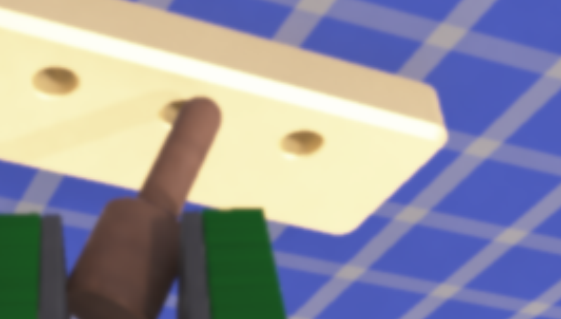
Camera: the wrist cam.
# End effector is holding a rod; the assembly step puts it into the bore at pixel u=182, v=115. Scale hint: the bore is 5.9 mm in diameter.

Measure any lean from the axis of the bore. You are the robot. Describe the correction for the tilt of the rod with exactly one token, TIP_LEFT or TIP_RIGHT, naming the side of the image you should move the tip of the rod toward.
TIP_LEFT
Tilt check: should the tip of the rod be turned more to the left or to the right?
left
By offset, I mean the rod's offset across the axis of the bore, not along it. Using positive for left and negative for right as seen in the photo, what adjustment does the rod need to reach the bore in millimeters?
+3.3 mm
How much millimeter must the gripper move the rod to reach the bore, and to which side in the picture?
3.3 mm to the left
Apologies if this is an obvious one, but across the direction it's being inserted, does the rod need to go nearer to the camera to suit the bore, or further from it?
further
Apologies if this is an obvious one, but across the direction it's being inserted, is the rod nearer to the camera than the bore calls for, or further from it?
nearer
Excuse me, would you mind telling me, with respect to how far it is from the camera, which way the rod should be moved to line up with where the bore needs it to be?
Farther from the camera
